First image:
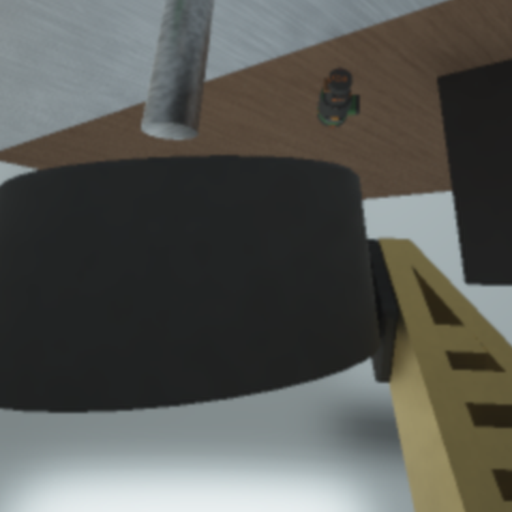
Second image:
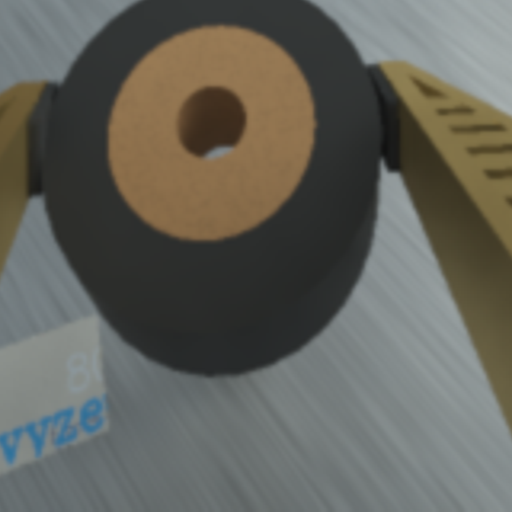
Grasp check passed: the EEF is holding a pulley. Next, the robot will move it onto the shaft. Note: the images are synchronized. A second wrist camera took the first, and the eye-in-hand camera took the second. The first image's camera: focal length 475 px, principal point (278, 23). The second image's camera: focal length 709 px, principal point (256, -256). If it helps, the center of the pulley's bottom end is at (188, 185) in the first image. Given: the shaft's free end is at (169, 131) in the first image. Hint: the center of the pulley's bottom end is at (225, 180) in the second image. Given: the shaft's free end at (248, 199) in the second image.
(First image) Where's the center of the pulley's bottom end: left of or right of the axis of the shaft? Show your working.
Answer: Leading end at (188, 185), shaft at (169, 131)
Gap along the axis ≈ 8.0 mm
Pushed straight on, it lands at (195, 133)
Its miss has a component of 25.9 px right
Scale that way ≈ 6.34 px/mm
Offset = 25.9 / 6.34 = 4.1 mm
=> right

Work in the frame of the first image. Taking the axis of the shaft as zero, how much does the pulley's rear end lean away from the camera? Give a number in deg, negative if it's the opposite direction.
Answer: 3
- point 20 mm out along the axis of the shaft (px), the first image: (147, 273)
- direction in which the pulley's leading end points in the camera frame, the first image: [-0.06, -0.90, 0.42]
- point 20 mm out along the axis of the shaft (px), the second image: (250, 157)
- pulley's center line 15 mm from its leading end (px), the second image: (215, 139)
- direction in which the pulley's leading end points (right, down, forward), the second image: [0.08, 0.80, 0.60]
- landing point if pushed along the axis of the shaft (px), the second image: (225, 196)

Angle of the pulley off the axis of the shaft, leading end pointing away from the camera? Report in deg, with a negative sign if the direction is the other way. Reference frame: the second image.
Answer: -4

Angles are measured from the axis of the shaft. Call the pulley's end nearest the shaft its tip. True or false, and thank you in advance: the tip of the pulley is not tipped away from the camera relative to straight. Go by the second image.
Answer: True
